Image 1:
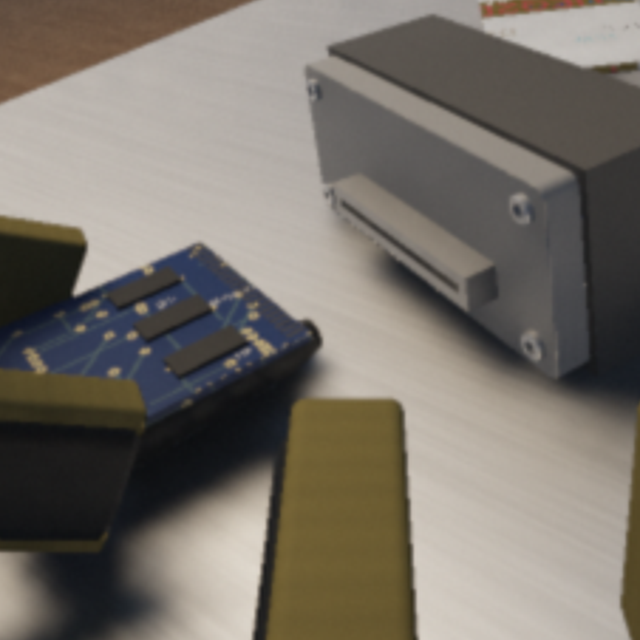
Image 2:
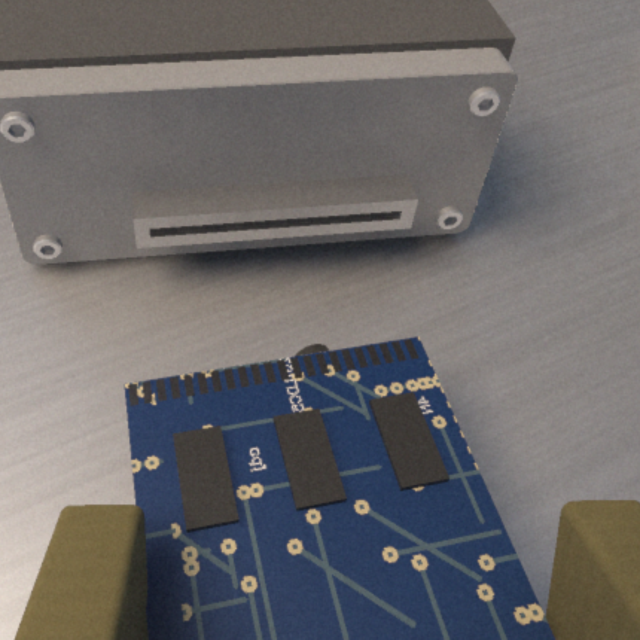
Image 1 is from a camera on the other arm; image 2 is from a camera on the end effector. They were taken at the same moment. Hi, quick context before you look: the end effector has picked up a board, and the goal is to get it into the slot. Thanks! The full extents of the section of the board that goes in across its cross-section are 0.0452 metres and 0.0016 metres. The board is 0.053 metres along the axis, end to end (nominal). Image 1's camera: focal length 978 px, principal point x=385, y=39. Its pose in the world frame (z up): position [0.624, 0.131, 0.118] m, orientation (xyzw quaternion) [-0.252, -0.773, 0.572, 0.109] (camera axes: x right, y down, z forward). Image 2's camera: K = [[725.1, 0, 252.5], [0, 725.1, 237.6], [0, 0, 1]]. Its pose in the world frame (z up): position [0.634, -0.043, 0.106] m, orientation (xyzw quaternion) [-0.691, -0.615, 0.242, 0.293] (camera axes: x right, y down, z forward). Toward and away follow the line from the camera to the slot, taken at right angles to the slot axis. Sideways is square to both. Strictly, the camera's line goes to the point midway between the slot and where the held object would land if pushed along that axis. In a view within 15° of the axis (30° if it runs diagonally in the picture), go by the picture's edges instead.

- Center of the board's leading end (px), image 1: x=252, y=285
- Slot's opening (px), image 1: x=394, y=241
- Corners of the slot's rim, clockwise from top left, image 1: x=339, y=197, x=458, y=284, x=459, y=294, x=341, y=206
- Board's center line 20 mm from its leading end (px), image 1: x=156, y=330
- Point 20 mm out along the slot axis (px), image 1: x=307, y=278
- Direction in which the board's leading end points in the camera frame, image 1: [0.81, -0.28, 0.52]
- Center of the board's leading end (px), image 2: x=275, y=361
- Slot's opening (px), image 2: x=277, y=224
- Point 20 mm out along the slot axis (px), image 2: x=296, y=310
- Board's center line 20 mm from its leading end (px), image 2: x=309, y=486
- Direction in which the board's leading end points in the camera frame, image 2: [-0.20, -0.70, 0.68]
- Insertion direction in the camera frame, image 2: [-0.13, -0.71, 0.70]
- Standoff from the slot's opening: 29.6 mm
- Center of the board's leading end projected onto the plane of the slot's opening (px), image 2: x=251, y=224
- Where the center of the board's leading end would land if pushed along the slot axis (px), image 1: x=381, y=231
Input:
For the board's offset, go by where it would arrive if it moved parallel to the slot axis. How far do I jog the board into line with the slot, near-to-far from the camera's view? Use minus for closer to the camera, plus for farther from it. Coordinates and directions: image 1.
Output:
-3.9 mm
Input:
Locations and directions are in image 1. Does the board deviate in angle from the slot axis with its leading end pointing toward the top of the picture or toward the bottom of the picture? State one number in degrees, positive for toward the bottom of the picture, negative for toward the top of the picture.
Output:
-3
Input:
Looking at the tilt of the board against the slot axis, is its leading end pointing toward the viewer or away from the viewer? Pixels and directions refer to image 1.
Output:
Away
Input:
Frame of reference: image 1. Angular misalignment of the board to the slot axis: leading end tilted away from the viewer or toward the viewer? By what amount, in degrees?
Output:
4° away
